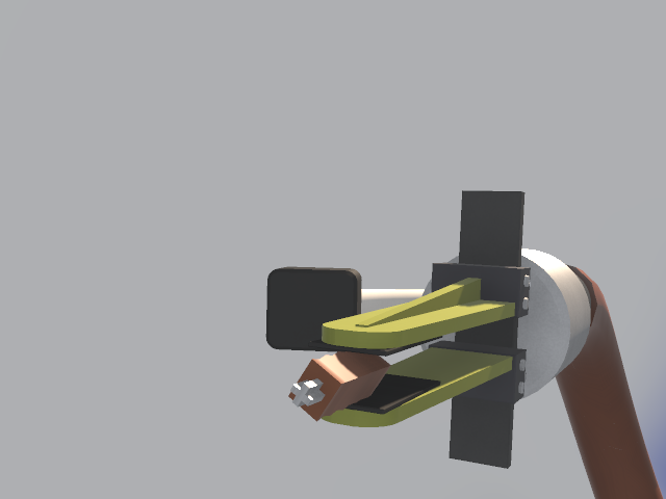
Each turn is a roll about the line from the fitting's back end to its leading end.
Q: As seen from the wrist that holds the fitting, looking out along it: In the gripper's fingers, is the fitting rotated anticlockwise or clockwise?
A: Anticlockwise

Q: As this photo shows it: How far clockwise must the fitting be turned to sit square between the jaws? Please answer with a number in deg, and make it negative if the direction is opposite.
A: -32
